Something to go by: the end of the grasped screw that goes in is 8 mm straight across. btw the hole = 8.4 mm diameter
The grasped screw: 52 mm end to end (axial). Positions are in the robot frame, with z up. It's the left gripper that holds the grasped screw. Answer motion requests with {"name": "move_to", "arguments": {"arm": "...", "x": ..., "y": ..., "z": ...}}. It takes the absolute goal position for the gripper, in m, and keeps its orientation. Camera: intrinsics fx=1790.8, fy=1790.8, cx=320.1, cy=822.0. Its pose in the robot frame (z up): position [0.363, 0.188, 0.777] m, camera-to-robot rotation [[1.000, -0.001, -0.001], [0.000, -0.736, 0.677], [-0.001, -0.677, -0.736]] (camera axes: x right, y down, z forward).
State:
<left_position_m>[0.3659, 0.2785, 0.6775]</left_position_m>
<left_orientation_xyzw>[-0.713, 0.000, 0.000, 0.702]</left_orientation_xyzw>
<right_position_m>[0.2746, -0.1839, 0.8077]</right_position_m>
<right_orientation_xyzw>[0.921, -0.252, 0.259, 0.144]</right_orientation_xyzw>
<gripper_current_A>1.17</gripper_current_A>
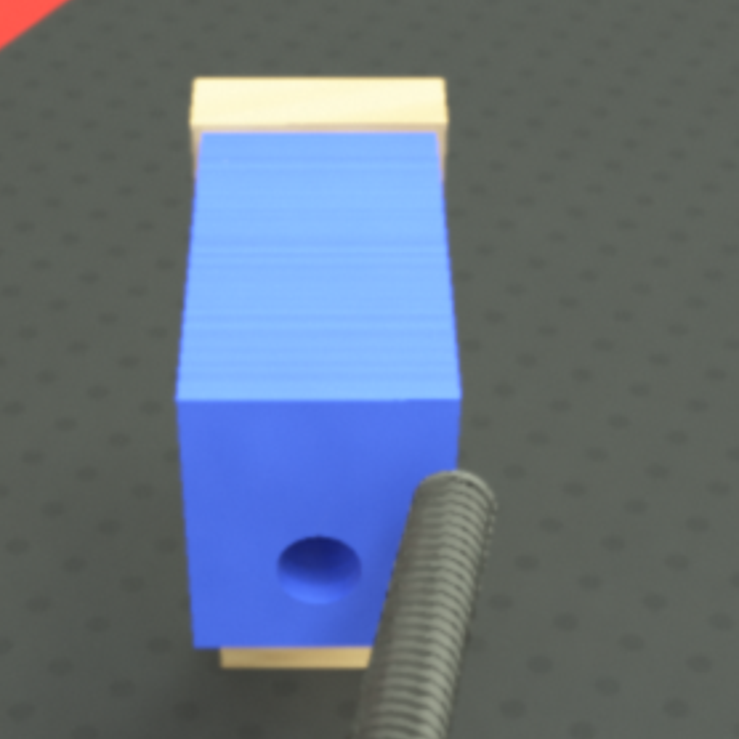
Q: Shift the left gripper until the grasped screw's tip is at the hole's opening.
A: {"name": "move_to", "arguments": {"arm": "left", "x": 0.3535, "y": 0.2818, "z": 0.6670}}
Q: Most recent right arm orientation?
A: [0.921, -0.252, 0.259, 0.144]
